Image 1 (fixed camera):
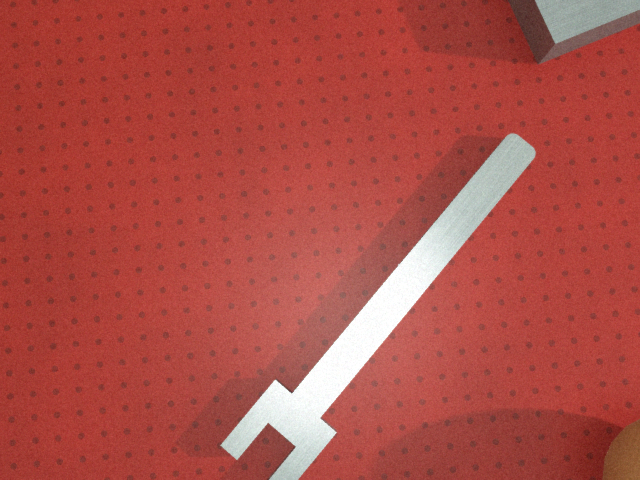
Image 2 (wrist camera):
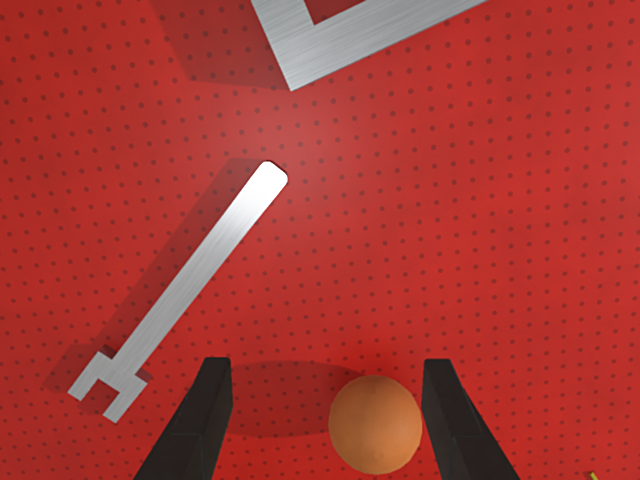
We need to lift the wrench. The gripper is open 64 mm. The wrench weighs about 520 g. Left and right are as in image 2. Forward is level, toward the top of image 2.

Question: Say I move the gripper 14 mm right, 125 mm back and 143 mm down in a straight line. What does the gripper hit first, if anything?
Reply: The ball
